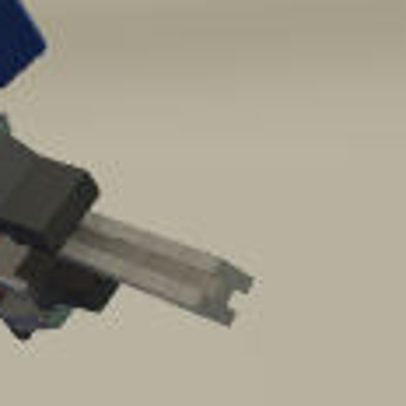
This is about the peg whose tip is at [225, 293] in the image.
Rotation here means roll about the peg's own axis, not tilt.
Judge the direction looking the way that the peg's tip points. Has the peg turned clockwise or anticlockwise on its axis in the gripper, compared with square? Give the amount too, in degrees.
clockwise, 18°

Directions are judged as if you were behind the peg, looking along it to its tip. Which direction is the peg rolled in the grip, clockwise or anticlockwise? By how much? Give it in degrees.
clockwise, 18°

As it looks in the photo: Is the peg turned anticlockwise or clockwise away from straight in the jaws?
anticlockwise

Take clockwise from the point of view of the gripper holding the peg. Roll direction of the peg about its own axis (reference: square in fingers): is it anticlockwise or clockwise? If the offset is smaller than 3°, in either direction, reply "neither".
clockwise
